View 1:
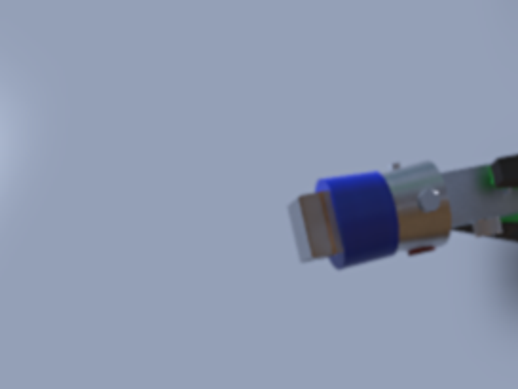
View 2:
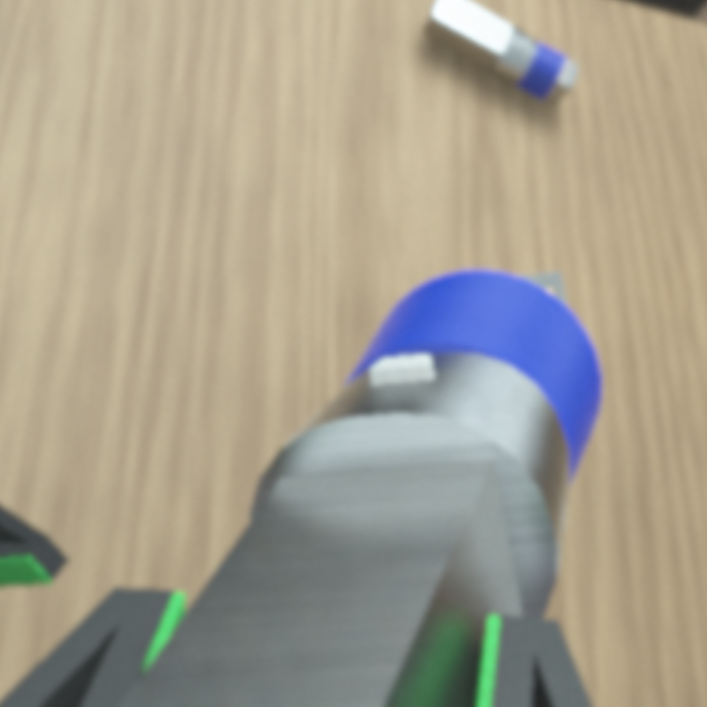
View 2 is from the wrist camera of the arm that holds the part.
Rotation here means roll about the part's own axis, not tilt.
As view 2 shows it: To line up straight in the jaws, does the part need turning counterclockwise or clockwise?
Clockwise
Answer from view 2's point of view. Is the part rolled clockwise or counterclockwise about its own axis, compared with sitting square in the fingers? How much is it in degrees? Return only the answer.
Counterclockwise, 15.4 degrees
